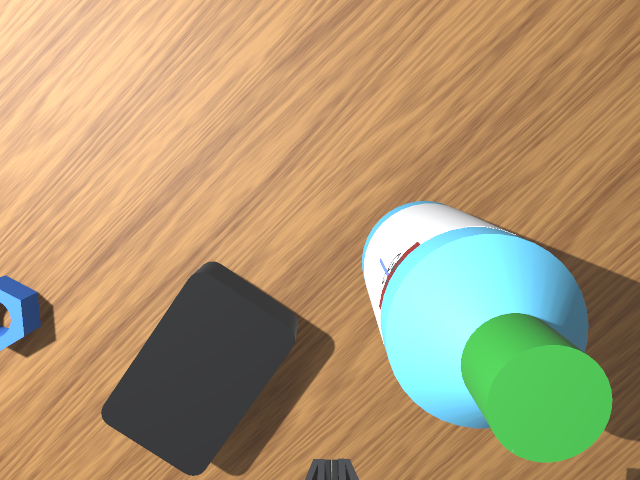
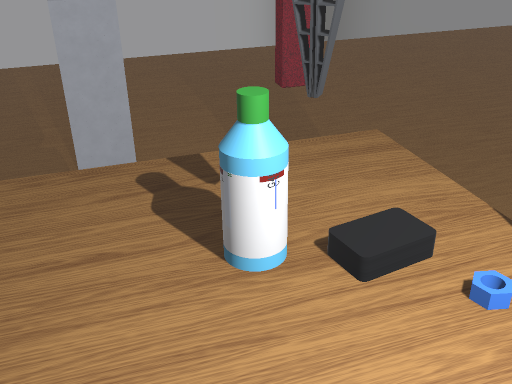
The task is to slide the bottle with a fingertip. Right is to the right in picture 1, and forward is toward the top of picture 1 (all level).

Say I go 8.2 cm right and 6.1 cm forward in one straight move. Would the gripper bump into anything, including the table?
Yes.
